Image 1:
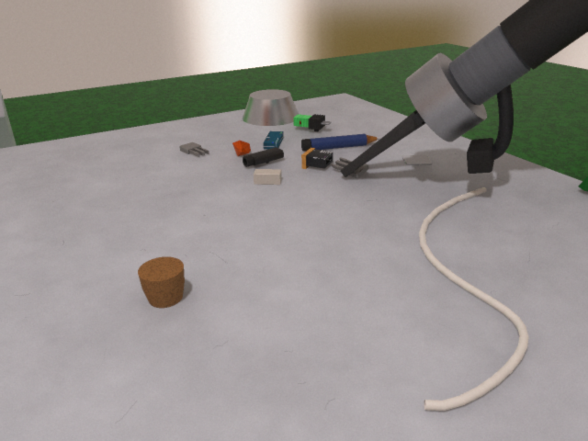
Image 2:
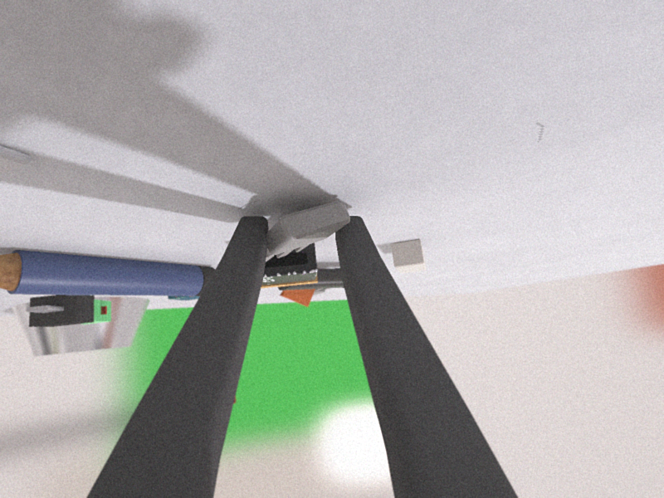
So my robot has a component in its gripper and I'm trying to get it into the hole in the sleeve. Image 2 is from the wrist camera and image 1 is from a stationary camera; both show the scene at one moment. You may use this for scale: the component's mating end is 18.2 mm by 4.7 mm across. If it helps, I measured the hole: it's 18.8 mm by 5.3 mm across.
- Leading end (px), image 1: (336,162)
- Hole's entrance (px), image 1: (329,160)
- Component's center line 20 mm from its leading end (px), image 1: (349,166)
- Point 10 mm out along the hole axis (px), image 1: (336,161)
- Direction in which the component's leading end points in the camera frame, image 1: [-0.70, -0.33, 0.63]
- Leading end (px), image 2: (279,251)
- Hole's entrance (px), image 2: (284,259)
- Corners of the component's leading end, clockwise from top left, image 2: (257,251), (295,240), (300,251), (261,263)
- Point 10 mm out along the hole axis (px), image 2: (282,255)
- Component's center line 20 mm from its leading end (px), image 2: (295,237)
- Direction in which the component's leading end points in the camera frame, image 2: [-0.40, 0.24, 0.89]
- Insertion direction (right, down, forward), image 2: [-0.07, 0.21, 0.98]
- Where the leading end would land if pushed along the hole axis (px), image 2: (280,255)
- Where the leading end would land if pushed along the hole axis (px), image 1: (329,161)
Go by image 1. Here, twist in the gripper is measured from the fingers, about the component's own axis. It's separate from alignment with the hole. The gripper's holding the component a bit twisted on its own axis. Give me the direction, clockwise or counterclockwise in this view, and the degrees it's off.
Counterclockwise, 21°
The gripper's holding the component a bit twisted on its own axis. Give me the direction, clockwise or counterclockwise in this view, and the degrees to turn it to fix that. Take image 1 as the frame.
Clockwise, 21°
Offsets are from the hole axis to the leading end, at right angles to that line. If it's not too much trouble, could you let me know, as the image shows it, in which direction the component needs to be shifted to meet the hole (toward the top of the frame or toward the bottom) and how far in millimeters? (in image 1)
Toward the top of the frame, 1 mm
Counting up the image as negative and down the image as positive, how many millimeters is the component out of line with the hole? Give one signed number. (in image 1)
+1 mm
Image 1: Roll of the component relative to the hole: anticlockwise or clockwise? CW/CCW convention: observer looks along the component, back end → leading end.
Anticlockwise
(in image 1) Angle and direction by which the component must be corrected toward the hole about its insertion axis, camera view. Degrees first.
16° clockwise
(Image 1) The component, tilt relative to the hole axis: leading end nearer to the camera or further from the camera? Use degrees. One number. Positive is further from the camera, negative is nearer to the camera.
+18
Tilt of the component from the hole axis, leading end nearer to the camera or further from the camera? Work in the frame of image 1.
Further
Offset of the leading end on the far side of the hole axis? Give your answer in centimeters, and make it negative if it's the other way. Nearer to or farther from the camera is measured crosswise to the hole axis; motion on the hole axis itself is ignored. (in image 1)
+0.2
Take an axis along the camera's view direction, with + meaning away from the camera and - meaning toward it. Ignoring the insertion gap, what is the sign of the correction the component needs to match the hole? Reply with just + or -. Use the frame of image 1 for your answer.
-
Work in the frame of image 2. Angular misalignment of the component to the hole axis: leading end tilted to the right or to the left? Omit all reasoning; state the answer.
Left
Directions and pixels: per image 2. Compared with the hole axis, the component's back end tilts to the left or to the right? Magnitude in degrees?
19 degrees right
